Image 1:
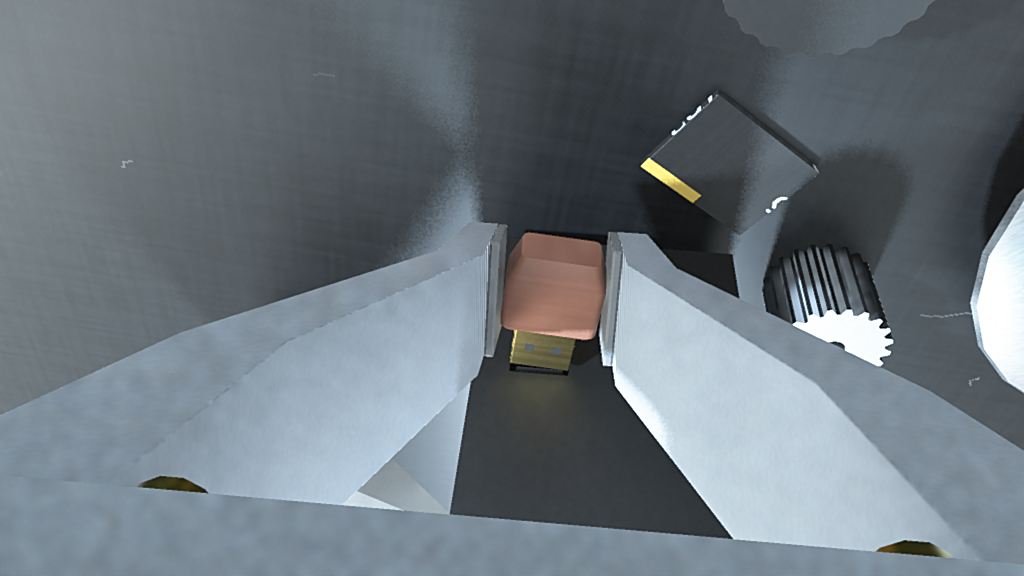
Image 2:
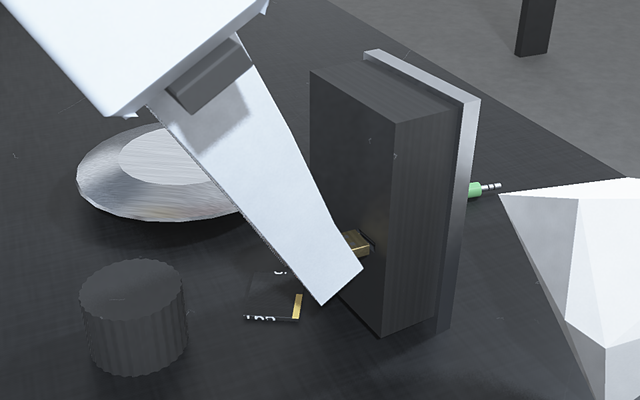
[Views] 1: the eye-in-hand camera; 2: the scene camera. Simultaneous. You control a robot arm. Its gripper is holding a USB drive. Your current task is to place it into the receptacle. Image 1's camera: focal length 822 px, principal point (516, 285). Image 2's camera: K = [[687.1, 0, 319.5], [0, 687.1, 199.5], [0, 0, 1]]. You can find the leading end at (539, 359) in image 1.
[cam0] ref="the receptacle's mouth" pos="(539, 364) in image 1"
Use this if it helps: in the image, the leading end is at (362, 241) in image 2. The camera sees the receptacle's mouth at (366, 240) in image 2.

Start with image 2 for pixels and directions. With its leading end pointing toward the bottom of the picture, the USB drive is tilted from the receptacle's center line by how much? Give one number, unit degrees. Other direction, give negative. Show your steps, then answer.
Leading end at (362, 241)
10 mm back along its center line: (339, 247)
If it were straight, that would be at (340, 249)
The difference has a component of 1.5 px toward the top of the picture
At about 2.66 px/mm, that's 1.5 / 2.66 = 0.6 mm
Its tail end leans asin(0.6 / 10) = 3° that way, so its leading end points toward the bottom of the picture
Answer: 3
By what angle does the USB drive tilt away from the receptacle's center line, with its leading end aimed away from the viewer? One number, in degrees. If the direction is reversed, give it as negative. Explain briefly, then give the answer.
Leading end at (362, 241)
10 mm back along its center line: (339, 247)
If it were straight, that would be at (340, 249)
The difference has a component of 0.8 px away from the viewer
At about 1.18 px/mm, that's 0.8 / 1.18 = 0.7 mm
Its tail end leans asin(0.7 / 10) = 4° that way, so its leading end points toward the viewer
Answer: -4
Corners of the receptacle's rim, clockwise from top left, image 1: (510, 353), (569, 358), (568, 376), (508, 371)
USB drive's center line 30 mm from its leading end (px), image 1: (561, 250)
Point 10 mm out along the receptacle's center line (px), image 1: (541, 331)
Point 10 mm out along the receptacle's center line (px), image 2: (344, 247)
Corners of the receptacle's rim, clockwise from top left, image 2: (357, 227), (375, 242), (374, 253), (357, 237)
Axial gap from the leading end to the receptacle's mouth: 1.7 mm
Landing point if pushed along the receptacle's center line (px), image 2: (366, 240)
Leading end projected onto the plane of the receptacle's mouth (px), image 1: (539, 364)
